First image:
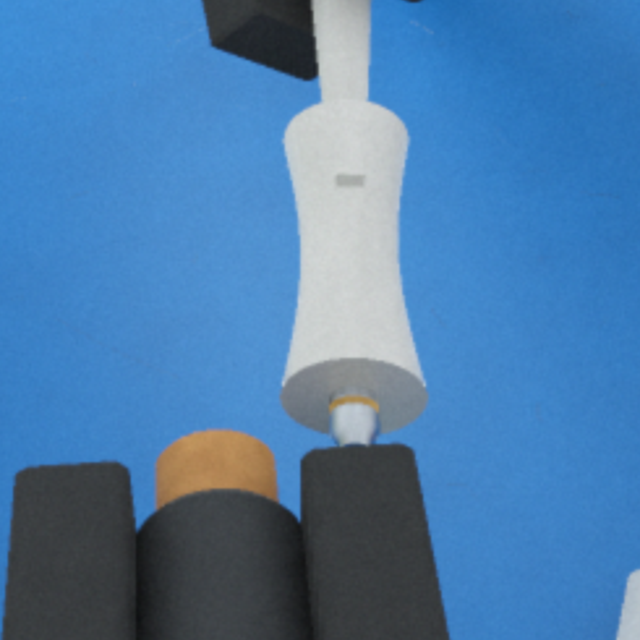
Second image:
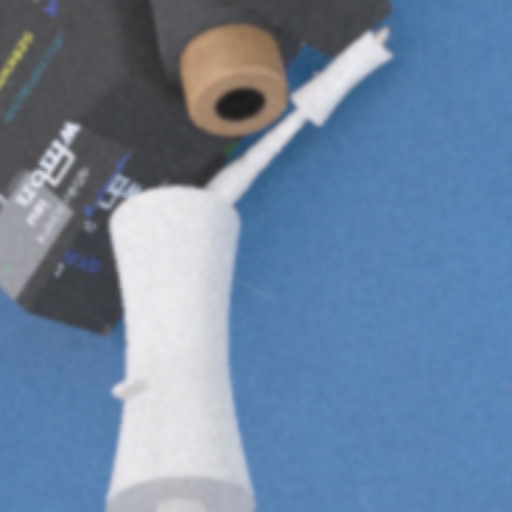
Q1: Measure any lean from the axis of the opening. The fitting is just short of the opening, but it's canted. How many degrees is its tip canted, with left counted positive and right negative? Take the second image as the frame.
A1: -7°

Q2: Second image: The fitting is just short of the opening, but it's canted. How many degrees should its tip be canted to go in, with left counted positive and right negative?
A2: +7°

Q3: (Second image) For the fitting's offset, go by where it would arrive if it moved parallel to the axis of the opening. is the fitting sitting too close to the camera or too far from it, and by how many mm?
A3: too far from the camera, 8 mm

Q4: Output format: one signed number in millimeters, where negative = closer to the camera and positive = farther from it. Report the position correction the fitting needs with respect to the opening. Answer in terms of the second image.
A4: -8

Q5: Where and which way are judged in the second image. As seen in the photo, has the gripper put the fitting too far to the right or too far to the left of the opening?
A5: It has put it too far to the left.

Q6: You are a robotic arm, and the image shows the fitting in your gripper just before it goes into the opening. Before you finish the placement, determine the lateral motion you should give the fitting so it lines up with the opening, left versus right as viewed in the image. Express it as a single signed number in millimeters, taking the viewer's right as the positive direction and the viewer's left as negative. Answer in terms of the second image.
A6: +7 mm
